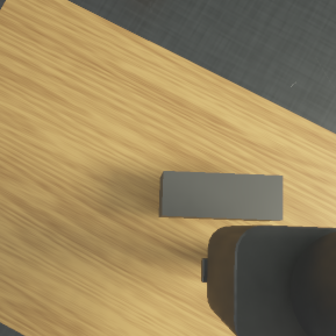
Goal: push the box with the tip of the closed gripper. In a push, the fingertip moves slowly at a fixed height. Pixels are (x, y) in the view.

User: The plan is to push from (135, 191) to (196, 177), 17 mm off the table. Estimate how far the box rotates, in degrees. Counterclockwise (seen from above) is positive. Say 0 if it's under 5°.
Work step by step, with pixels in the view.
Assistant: In the view, it goes mostly right.
The center of mass is at (217, 197).
The push's line passes above the center of mass.
Pushing right, above the center of mass, turns it clockwise.
Answer: -10
